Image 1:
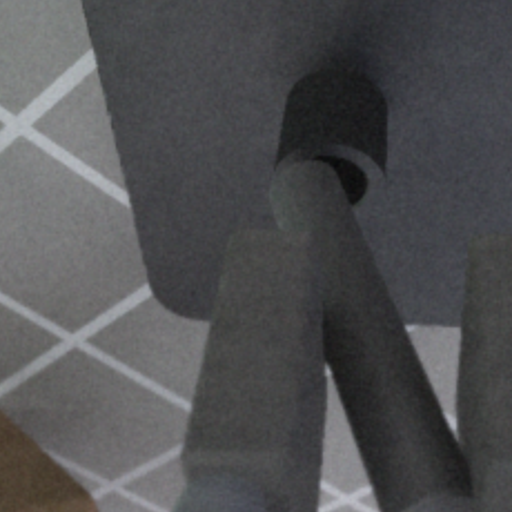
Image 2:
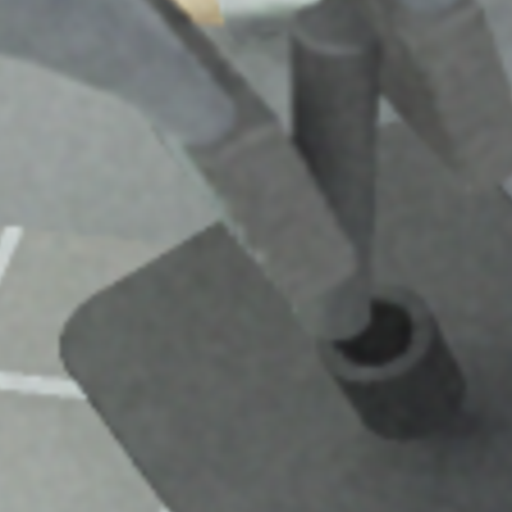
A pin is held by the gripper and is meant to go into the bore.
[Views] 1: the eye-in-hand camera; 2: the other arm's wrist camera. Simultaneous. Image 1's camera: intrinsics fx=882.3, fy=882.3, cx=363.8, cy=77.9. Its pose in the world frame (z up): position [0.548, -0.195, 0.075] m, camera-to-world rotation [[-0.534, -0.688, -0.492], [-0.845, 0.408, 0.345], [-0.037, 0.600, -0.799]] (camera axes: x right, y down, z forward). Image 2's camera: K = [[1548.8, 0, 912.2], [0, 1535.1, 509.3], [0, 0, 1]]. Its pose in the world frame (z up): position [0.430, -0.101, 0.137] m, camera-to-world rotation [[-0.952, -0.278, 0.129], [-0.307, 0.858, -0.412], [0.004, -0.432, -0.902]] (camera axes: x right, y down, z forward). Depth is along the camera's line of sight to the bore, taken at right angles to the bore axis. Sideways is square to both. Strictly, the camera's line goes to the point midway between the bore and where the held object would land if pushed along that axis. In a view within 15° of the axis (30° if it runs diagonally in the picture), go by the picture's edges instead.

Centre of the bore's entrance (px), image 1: (329, 186)
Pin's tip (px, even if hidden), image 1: (302, 184)
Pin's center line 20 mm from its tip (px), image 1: (373, 363)
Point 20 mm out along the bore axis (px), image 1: (311, 366)
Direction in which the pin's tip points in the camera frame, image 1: [-0.32, -0.58, 0.75]
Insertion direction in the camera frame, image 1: [0.04, -0.60, 0.80]
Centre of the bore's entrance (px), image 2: (374, 331)
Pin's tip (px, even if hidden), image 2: (332, 316)
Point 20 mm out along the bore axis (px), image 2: (298, 201)
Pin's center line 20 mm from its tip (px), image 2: (334, 149)
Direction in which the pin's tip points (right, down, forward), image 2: [-0.29, 0.60, 0.75]
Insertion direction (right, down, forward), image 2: [0.00, 0.43, 0.90]
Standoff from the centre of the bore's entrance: 2 mm
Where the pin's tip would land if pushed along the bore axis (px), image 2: (340, 329)
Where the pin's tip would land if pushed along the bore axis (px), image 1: (304, 168)
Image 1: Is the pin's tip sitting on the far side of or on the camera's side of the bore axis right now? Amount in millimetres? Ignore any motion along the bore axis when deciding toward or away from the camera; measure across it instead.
2 mm to the camera's side
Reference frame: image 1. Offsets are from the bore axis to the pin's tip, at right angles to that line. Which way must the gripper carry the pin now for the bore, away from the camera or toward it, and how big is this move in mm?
Away from the camera, 2 mm.
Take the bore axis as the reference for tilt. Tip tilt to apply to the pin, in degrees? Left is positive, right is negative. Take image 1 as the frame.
-21°
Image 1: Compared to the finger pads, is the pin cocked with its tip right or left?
Left
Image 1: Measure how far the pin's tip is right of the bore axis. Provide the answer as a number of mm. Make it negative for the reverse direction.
-3
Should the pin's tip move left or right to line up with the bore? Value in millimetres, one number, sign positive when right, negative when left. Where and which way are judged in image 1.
3
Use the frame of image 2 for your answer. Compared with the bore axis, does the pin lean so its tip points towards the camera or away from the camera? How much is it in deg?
1 deg towards
